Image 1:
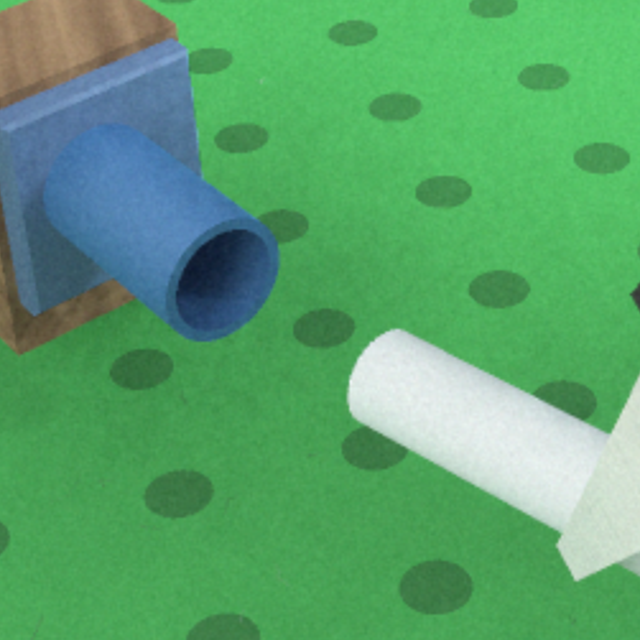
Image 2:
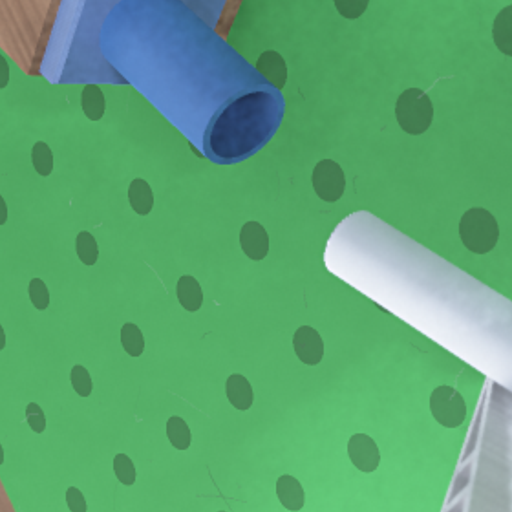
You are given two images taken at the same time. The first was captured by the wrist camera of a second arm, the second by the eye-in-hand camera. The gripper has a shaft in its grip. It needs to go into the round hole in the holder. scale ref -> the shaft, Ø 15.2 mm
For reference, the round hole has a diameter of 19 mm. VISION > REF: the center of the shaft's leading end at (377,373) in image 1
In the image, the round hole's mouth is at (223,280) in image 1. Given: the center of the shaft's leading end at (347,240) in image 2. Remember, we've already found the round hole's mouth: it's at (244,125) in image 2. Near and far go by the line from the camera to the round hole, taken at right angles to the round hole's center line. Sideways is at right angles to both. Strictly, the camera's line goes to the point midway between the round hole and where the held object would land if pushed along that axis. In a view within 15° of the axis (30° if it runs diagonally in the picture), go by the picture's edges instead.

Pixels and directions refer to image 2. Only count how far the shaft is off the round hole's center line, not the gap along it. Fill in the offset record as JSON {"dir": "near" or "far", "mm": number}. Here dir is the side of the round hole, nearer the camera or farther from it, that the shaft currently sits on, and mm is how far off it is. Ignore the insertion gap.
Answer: {"dir": "near", "mm": 5.0}
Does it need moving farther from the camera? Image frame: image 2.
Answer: Yes.
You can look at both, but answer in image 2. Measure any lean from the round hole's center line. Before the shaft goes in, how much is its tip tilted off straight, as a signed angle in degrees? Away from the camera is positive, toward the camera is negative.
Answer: +6°
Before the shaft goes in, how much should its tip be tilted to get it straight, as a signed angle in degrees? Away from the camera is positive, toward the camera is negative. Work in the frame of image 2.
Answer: -6°
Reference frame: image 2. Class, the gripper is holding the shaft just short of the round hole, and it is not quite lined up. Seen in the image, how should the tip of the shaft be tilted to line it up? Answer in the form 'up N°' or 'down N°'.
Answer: up 9°
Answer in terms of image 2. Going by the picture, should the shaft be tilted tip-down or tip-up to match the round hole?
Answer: tip-up
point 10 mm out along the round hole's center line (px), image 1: (258,307)
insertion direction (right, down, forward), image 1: [-0.62, -0.38, 0.69]
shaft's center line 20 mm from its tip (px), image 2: (417,285)
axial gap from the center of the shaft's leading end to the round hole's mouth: 41.9 mm
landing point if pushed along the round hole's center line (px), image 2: (226,125)
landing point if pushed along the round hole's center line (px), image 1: (221,252)
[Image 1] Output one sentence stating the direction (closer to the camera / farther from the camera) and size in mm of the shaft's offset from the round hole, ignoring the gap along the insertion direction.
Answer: The shaft is 4.6 mm closer to the camera.
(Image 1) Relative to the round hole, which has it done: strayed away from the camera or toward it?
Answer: toward
